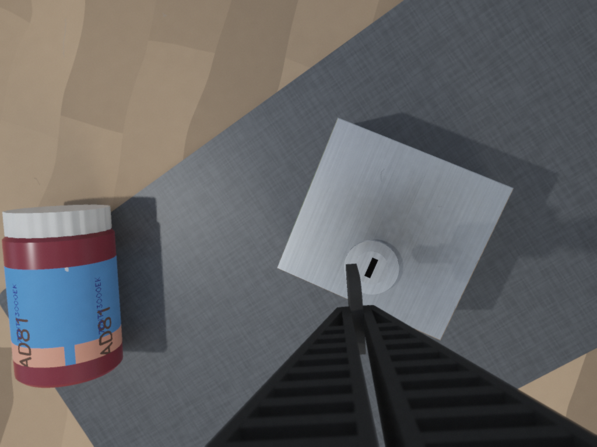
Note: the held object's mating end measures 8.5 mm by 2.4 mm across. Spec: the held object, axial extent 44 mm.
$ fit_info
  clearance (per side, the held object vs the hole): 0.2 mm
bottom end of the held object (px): [349, 277]
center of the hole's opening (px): [371, 267]
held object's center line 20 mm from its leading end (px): [352, 294]
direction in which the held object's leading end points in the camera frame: [0.04, -0.16, 0.99]
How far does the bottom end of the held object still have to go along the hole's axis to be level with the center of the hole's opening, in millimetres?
Can't tell exactly when looking along the axis: probably 19 to 42 mm. A look from the side would help.
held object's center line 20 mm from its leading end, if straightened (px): [345, 291]
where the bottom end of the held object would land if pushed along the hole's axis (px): [354, 259]
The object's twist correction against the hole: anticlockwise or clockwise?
The twist correction is clockwise.
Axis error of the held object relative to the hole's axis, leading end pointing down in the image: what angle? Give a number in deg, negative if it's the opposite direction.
-3
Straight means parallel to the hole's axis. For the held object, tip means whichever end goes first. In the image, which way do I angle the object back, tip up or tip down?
Tip down
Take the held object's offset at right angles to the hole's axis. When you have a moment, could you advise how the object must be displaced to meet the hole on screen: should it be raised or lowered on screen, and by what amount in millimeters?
Lowered, 3.6 mm
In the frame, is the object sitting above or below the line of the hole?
Above
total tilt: 7 deg
